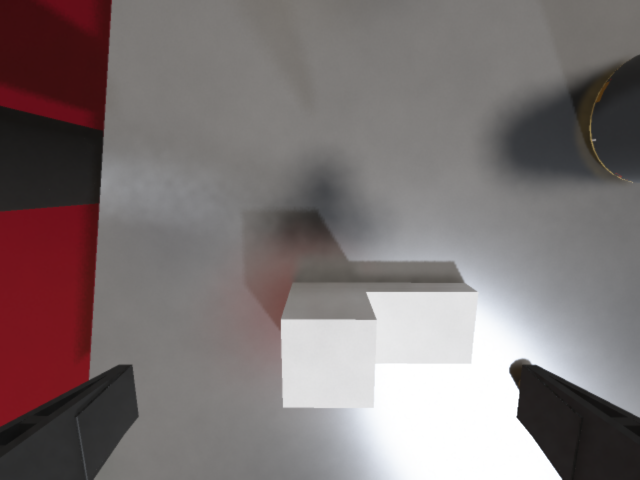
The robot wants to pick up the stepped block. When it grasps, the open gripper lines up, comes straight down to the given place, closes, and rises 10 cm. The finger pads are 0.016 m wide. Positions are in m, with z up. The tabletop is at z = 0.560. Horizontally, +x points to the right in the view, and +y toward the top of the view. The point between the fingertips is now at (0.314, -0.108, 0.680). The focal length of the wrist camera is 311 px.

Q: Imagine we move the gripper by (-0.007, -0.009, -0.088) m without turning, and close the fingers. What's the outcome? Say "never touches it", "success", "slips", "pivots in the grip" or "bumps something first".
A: success

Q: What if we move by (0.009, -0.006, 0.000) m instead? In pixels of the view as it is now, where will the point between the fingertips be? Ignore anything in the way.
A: (356, 411)

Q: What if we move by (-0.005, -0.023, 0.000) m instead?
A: (307, 462)
